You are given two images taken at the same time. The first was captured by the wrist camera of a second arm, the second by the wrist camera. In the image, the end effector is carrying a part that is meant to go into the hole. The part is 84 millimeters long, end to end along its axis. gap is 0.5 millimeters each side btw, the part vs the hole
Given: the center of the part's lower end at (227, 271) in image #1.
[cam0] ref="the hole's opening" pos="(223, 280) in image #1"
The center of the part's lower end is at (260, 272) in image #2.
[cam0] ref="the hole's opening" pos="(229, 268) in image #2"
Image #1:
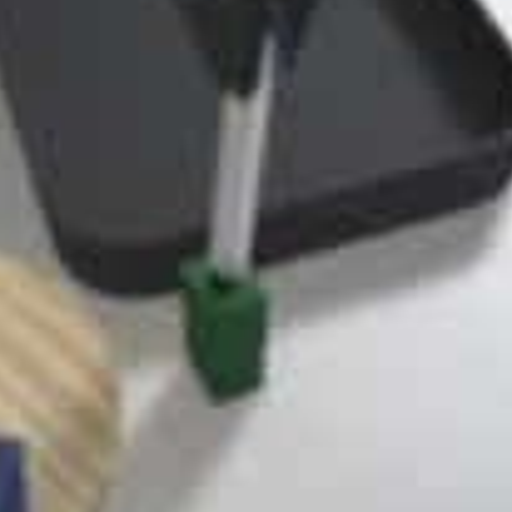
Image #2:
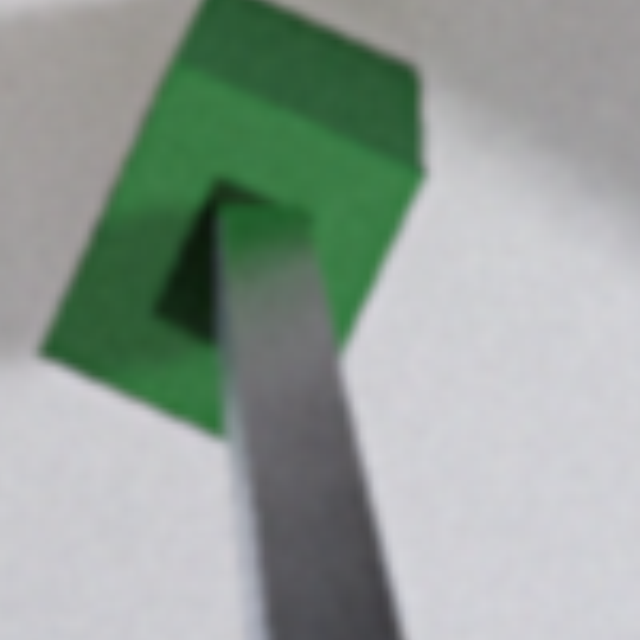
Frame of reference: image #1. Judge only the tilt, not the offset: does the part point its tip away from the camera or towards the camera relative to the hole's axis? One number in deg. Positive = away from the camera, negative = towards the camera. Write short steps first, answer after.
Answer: If it were straight, the part would be seen about 36° from end-on
It's seen about 39° from end-on
Its back end leans 39 - 36 = 3° away from the camera, so its tip points towards the camera
So: -3

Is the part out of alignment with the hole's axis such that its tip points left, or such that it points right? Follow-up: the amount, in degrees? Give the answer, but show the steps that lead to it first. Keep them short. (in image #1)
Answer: Tip at (227, 271)
50 mm back along its center line: (242, 139)
If it were straight, that would be at (225, 145)
The difference has a component of 17.1 px right
At about 4.23 px/mm, that's 17.1 / 4.23 = 4.0 mm
Its back end leans asin(4.0 / 50) = 5° that way, so its tip points left
So: Left, 5°

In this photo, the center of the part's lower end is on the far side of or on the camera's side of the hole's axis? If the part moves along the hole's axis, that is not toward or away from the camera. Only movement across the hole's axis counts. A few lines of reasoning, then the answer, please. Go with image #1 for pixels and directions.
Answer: Image #1: tip at (227, 271), hole at (223, 280)
Image #2: tip at (260, 272), hole at (229, 268)
Let g be the gap along the axis, d the offset away from image #1's camera, and s the offset to the right in image #1
s ≈ 1.1 mm
In image #1 it looks 2.5 mm out along the axis: 0.59 g + 0.81 d = 2.5
In image #2 it looks -0.2 mm out along the axis: 0.21 g - 0.8 d + 0.56 s = -0.2
Solving: g = 2.1 mm, d = 1.6 mm
So: Far side

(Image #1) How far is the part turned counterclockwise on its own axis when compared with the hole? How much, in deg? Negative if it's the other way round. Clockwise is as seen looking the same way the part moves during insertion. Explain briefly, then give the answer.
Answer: Across its tip, its midline runs from (215, 262) to (239, 279)
Matched to the hole, that would run from (221, 260) to (234, 282)
So it's rolled about 24° counterclockwise
So: 24

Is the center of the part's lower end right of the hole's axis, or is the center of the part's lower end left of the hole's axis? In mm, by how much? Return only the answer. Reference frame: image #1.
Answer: Right, 1.1 mm

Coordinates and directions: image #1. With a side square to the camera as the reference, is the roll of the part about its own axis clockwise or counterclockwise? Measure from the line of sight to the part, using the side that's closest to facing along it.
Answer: Clockwise
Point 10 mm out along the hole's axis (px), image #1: (223, 257)
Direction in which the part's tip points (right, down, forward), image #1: [-0.07, 0.70, 0.71]
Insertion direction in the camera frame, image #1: [0.02, 0.68, 0.73]
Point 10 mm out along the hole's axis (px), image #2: (219, 305)
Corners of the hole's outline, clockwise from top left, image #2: (214, 177), (308, 220), (243, 359), (150, 316)
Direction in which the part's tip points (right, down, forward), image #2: [0.00, -0.14, 0.99]
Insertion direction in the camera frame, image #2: [0.08, -0.10, 0.99]
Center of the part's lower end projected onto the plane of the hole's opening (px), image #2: (261, 265)
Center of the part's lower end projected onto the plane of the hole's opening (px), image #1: (227, 275)
